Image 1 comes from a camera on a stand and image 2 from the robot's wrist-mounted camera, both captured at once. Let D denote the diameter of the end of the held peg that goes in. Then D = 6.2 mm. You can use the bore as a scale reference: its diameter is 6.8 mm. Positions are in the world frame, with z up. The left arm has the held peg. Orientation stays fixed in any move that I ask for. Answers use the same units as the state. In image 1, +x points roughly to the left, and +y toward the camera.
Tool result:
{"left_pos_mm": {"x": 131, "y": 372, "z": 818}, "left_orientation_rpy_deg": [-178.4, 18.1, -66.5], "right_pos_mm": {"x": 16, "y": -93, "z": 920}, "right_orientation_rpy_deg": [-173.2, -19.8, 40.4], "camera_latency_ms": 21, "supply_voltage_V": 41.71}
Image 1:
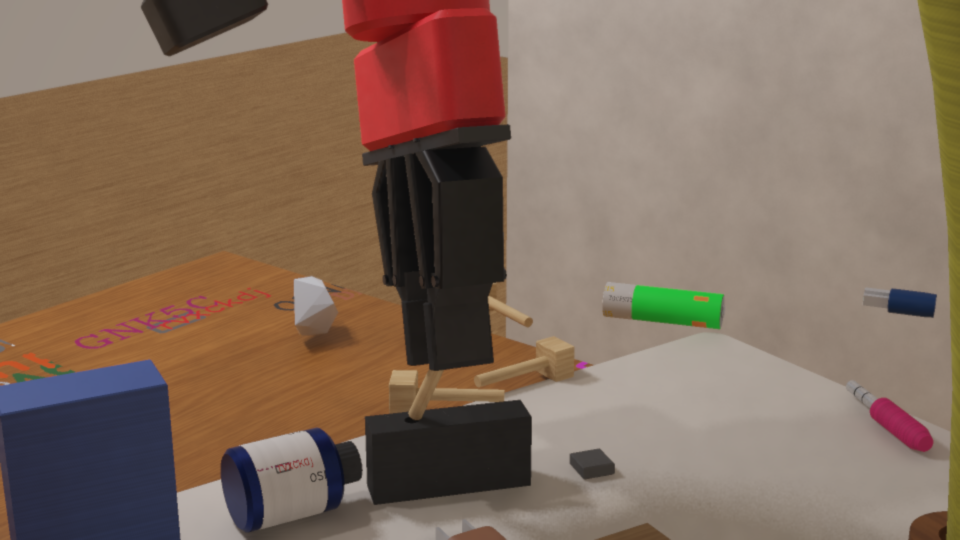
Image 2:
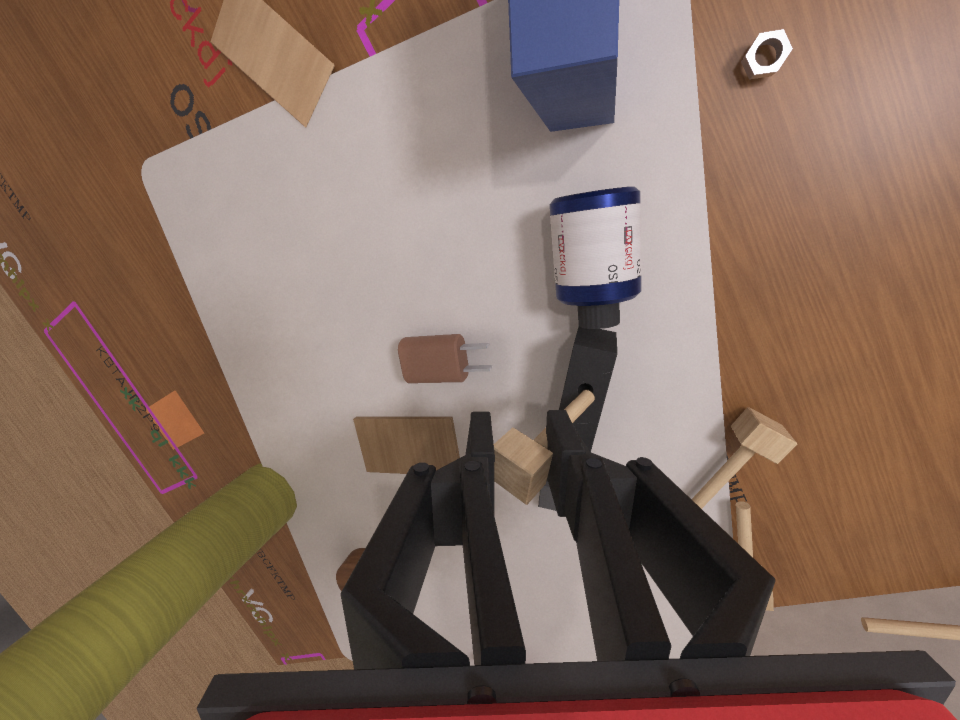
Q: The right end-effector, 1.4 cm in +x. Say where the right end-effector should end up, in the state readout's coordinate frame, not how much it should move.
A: {"x": 30, "y": -93, "z": 920}
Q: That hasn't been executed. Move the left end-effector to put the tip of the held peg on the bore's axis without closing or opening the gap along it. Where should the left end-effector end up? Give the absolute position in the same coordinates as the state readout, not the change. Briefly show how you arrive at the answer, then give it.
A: Now at {"x": 131, "y": 372, "z": 818}
Move by {"x": 1, "y": 2, "z": 0}
x: 131 + 1 = 132
y: 372 + 2 = 374
z: 818 + 0 = 818
Answer: {"x": 132, "y": 374, "z": 818}
